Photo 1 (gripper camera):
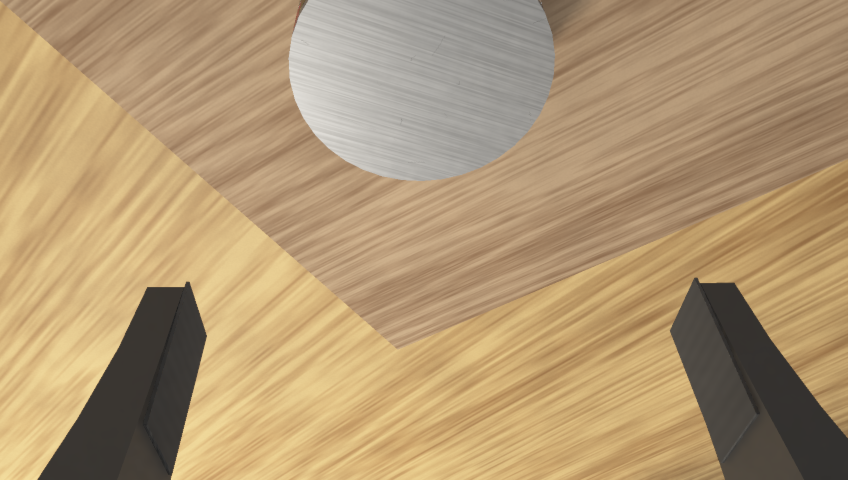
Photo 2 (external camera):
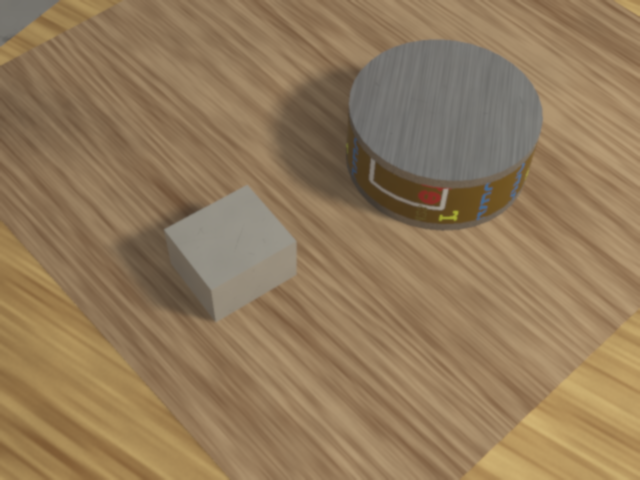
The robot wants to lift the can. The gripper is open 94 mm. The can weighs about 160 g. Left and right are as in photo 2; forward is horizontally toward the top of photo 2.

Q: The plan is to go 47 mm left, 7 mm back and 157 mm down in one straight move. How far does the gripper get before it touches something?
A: About 148 mm
